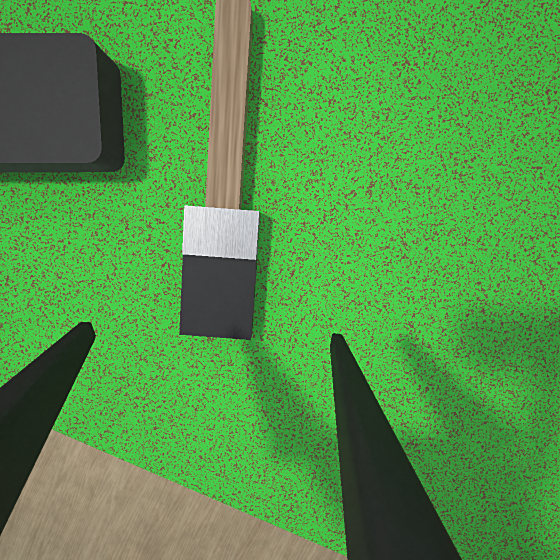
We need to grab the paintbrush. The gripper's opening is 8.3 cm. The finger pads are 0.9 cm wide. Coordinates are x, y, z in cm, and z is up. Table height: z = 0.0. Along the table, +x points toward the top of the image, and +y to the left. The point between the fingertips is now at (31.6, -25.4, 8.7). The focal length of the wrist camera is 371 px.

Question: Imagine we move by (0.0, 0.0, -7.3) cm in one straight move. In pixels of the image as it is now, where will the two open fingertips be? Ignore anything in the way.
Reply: (161, 295) and (313, 302)

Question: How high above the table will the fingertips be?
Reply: 1.4 cm

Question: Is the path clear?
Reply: Yes.
